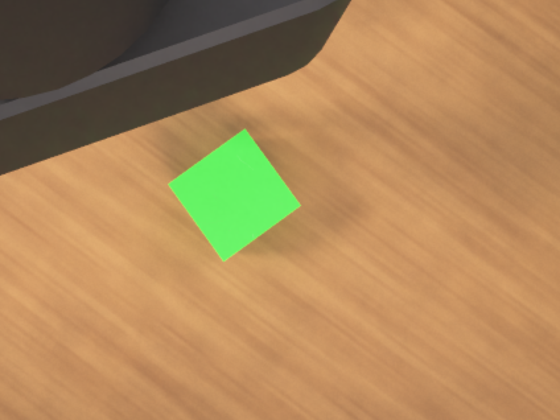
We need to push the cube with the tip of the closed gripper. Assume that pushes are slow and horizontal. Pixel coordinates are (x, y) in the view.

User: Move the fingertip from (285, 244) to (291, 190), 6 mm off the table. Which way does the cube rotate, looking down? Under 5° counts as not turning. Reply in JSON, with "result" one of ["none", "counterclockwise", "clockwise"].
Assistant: {"result": "counterclockwise"}

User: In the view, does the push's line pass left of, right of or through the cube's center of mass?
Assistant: Right of it

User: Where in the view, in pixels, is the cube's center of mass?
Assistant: (234, 195)

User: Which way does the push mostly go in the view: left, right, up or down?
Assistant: up
